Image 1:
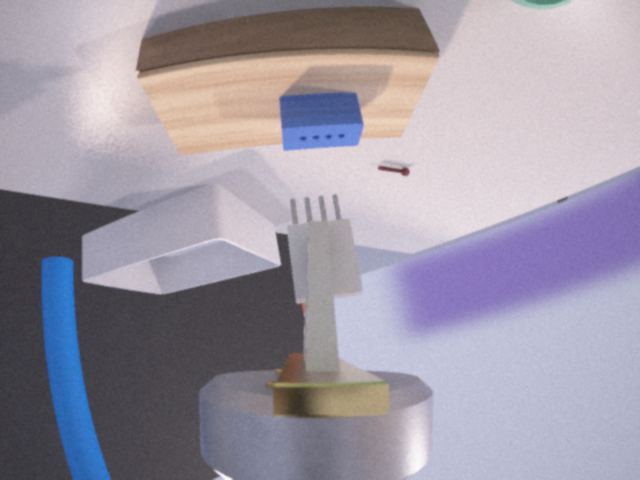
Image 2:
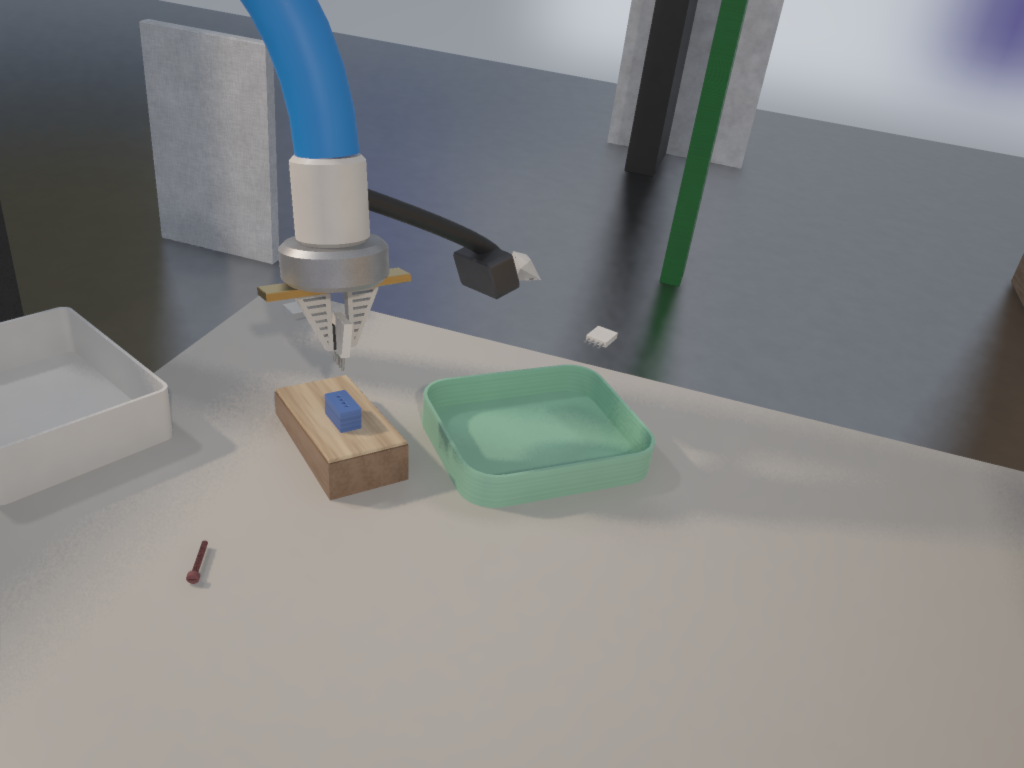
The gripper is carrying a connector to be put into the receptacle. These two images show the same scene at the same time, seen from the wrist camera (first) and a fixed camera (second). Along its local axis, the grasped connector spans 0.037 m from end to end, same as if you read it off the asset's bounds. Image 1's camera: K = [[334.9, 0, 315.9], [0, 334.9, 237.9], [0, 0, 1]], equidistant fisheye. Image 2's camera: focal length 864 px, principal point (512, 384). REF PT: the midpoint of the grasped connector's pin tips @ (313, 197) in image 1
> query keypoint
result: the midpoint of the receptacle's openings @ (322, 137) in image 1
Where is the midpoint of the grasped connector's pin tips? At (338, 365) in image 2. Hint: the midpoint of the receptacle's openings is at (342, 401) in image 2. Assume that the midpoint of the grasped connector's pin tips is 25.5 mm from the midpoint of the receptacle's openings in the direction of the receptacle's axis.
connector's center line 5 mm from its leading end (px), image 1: (315, 209)
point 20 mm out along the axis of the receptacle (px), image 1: (329, 182)
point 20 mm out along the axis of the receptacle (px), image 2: (342, 376)
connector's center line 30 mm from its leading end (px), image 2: (341, 326)
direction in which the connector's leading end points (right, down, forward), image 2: [-0.16, 0.89, 0.43]
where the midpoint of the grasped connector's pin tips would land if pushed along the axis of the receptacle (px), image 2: (339, 397)
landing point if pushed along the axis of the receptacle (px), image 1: (306, 138)
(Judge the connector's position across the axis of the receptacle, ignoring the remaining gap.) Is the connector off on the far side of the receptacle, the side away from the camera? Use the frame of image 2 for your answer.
Yes
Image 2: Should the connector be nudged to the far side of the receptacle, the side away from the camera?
No
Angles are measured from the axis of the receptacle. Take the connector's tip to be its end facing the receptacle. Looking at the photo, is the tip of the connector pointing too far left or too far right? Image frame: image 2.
It's pointing too far left.
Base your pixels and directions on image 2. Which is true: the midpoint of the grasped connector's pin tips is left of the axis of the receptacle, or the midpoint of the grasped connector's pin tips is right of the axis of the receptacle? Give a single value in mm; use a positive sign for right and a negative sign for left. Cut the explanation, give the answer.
-2.3
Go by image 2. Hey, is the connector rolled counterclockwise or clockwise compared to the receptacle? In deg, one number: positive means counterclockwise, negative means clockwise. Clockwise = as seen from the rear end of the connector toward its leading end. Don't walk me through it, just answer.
0.0
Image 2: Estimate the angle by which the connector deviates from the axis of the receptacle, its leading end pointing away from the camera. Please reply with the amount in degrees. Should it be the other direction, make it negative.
-1.0
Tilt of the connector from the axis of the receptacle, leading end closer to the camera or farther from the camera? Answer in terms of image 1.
farther
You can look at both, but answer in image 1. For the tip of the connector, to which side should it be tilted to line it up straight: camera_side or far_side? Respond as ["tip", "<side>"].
["tip", "camera_side"]
